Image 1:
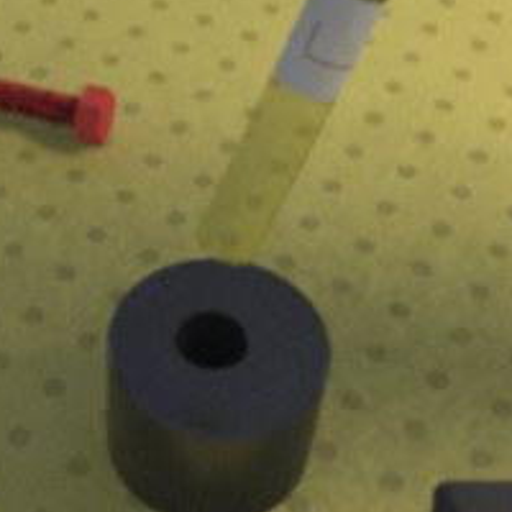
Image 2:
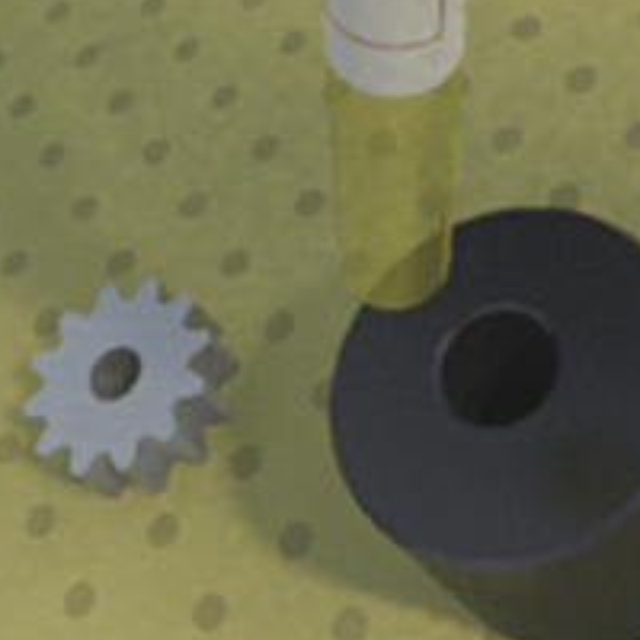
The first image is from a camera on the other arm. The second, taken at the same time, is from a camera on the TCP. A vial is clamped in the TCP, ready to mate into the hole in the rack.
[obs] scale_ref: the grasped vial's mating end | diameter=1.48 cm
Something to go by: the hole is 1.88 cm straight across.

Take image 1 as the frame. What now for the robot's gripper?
Tilt the vial's top 16.4° left and 13.8° closer to the camera, pivoting on its tip. Move the vial 3.3 mm farther from the camera. Then guide it straight in.
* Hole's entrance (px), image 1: (212, 337)
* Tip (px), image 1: (224, 246)
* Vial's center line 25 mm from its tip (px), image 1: (266, 161)
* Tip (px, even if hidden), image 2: (392, 262)
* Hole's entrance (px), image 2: (496, 364)
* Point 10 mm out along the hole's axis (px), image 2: (475, 336)
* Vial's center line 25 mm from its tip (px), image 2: (393, 154)
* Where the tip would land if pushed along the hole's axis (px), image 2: (486, 383)
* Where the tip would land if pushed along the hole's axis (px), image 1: (212, 348)

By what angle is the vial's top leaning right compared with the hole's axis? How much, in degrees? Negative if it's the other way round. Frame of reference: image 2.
21.2
